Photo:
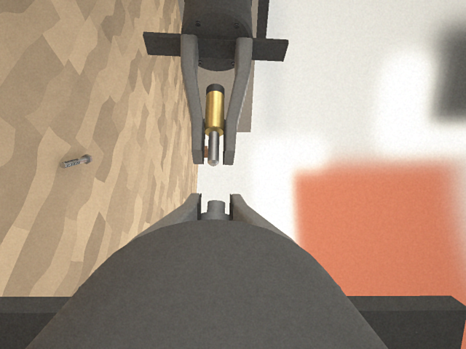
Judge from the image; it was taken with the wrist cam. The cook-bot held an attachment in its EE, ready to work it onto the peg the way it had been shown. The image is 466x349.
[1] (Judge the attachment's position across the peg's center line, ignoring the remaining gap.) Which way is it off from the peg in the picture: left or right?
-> Right
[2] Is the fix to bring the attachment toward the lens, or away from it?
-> Toward the lens, 5 mm.
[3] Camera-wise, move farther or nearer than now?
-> Nearer
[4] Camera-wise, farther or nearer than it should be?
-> Farther
